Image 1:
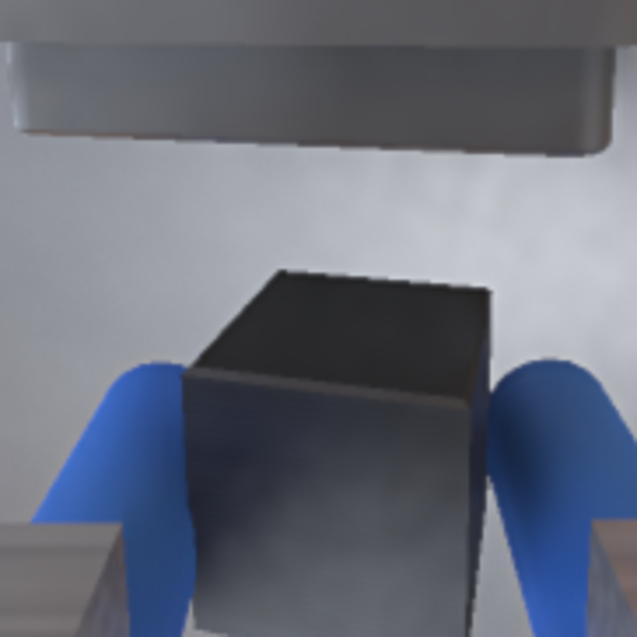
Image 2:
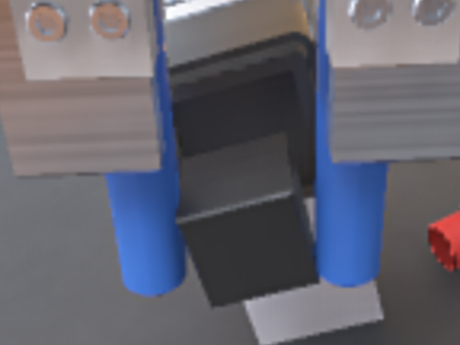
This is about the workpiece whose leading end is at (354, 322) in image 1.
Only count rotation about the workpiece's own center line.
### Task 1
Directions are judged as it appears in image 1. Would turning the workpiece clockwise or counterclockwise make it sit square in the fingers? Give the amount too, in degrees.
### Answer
counterclockwise, 14°
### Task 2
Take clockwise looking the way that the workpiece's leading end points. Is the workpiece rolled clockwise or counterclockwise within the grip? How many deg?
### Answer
counterclockwise, 14°
